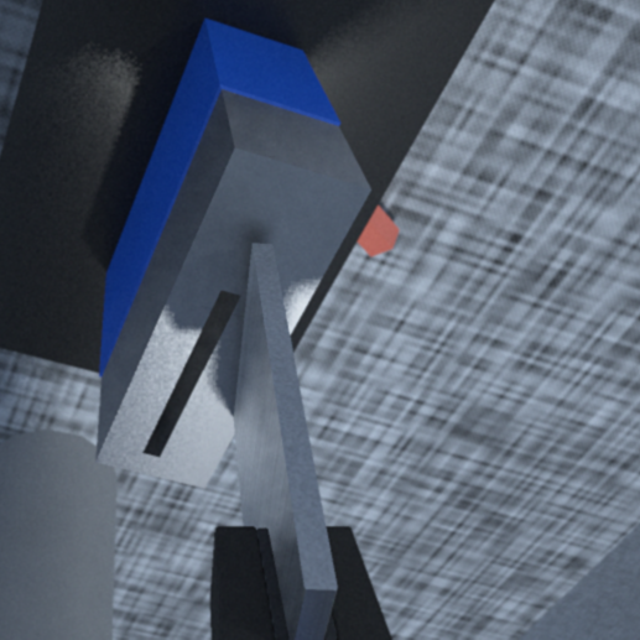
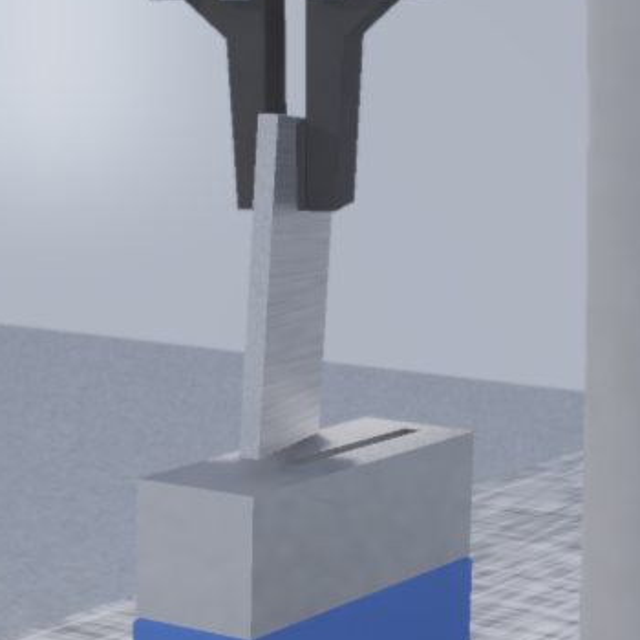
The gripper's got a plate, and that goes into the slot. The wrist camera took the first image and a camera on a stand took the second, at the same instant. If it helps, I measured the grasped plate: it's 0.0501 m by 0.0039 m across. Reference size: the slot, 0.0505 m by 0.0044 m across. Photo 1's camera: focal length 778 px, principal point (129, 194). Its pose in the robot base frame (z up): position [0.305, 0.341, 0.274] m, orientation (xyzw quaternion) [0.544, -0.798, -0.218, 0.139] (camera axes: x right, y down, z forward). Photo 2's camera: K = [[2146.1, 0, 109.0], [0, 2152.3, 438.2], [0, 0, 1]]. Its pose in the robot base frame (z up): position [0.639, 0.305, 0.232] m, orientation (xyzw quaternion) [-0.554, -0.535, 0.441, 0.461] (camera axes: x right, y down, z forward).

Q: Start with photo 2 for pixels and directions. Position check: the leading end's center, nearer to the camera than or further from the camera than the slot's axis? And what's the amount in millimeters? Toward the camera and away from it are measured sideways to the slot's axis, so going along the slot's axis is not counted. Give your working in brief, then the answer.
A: Photo 2: leading end at (280, 445), slot at (354, 445)
Photo 1: leading end at (251, 338), slot at (188, 379)
Let g be the gap along the axis, d the offset away from photo 2's camera, and s the offset to the right in photo 2
s ≈ -15.5 mm
In photo 2 it looks -0.2 mm out along the axis: 0.98 g + 0.19 d = -0.2
In photo 1 it looks -7.8 mm out along the axis: 0.69 g + 0.72 d + 0.11 s = -7.8
Solving: g = 1.8 mm, d = -10.2 mm
Final answer: 10.2 mm nearer
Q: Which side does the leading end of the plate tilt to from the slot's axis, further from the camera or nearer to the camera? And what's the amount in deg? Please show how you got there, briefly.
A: If it were straight, the plate would be seen about 79° from end-on
It's seen about 82° from end-on
Its back end leans 82 - 79 = 3° further from the camera, so its leading end points nearer to the camera
Final answer: 3° nearer
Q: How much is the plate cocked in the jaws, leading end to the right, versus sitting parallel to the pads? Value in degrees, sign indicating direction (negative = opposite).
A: -2
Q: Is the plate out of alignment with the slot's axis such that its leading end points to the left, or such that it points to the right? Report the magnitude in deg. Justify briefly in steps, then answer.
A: Leading end at (280, 445)
50 mm back along its center line: (294, 206)
If it were straight, that would be at (285, 206)
The difference has a component of 9.2 px to the right
At about 4.85 px/mm, that's 9.2 / 4.85 = 1.9 mm
Its back end leans asin(1.9 / 50) = 2° that way, so its leading end points to the left
Final answer: 2° left
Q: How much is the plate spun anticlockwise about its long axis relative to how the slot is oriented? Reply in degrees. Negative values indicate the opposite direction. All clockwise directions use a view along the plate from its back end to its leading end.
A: 18
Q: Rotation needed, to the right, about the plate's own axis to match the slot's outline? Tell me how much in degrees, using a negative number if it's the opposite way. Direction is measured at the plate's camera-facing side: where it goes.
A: -18
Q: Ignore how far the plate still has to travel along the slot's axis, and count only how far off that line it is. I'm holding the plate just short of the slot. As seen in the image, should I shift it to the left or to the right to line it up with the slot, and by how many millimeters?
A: To the right, 15.5 mm
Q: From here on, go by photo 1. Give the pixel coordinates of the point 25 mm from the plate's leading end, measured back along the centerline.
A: (263, 434)
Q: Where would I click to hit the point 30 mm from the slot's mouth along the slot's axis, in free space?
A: (196, 492)
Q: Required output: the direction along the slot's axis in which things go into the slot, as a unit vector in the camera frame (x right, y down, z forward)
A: [0.02, -0.50, 0.87]
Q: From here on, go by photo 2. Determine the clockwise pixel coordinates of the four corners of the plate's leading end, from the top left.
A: (239, 458), (301, 431), (318, 432), (258, 460)
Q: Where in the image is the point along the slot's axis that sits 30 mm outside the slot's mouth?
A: (357, 306)
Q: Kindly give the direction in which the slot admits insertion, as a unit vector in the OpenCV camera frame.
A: [0.00, 0.98, 0.19]
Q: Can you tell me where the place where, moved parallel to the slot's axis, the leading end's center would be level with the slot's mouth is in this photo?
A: (280, 453)
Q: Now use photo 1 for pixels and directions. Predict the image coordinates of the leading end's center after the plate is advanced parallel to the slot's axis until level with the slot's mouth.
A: (250, 332)
